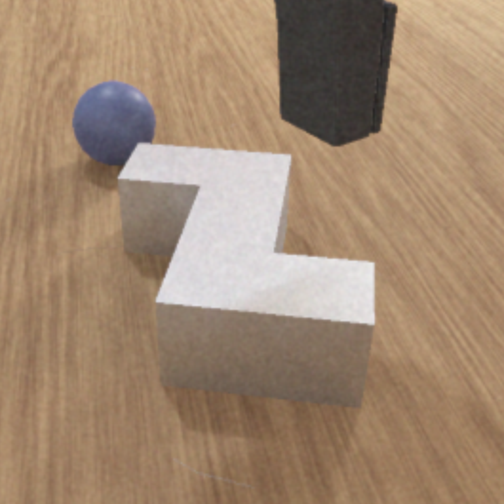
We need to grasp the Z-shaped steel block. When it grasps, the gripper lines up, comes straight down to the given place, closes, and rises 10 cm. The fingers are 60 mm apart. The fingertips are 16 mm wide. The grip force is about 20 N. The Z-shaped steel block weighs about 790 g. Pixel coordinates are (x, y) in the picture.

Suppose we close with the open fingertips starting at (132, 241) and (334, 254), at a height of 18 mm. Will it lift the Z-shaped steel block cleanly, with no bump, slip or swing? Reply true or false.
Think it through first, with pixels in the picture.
Way in: clear.
The fingers overlap it by 10 mm from their tips.
Width at the pads: 26 mm
Once gripped, the pads press on it head-on.
Weight: about 790 g
Center of mass: (233, 256), 2 mm horizontally from the middle of where it's gripped
The pads can hold that.
Answer: true
